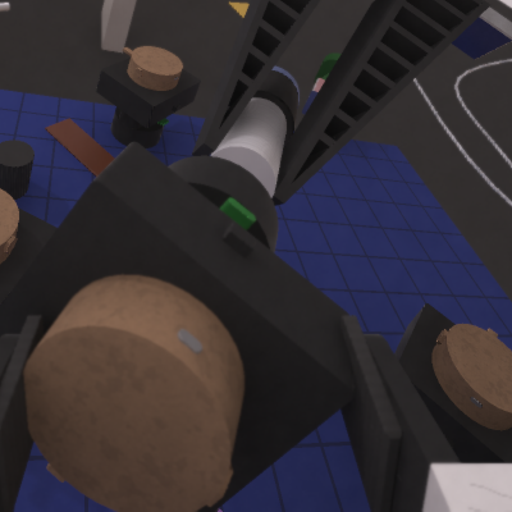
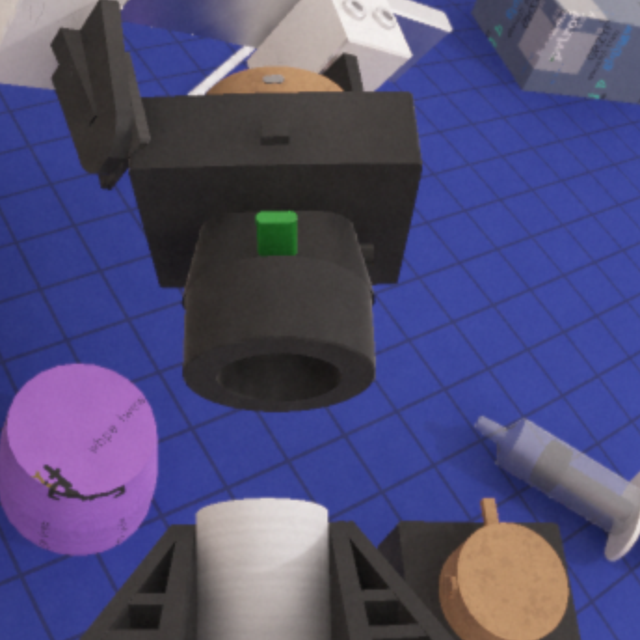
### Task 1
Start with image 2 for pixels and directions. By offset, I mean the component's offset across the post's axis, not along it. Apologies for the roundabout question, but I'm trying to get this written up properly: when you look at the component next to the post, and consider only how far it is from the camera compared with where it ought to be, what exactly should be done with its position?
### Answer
Move it closer to the camera

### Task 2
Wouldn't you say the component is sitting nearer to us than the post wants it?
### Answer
No

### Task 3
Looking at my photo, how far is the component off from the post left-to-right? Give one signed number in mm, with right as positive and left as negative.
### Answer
+2.9 mm
